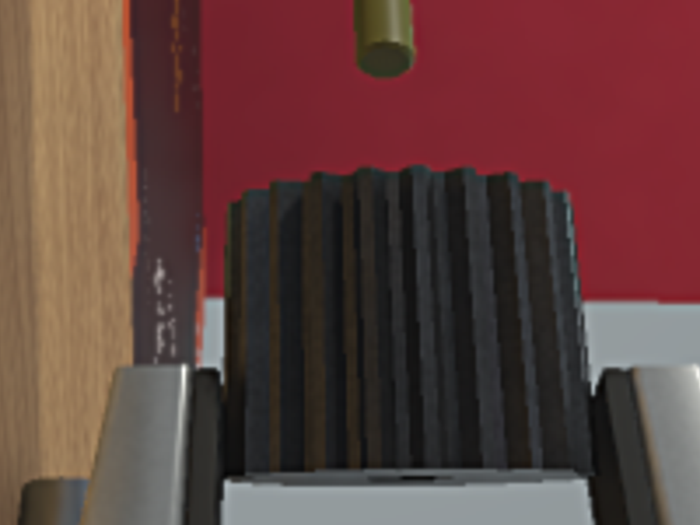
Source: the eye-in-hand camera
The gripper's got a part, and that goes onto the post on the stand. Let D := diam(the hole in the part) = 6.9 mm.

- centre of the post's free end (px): x=385, y=63
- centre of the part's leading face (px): x=397, y=210
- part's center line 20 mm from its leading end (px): x=407, y=463
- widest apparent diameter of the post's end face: 50 px
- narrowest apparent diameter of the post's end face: 31 px
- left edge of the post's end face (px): x=360, y=65
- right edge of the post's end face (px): x=410, y=62
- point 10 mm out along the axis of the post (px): x=390, y=152
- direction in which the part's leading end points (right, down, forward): [-0.01, -0.90, 0.43]
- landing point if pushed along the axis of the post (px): x=387, y=63
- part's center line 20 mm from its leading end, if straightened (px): x=412, y=443
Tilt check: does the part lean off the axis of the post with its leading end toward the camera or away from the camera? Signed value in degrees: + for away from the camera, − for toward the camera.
-19
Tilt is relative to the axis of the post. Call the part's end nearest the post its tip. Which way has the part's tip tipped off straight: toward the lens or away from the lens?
Toward the lens, by 19°.
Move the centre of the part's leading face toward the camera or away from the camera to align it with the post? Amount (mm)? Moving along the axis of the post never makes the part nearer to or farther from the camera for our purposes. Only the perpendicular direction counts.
0.0 mm
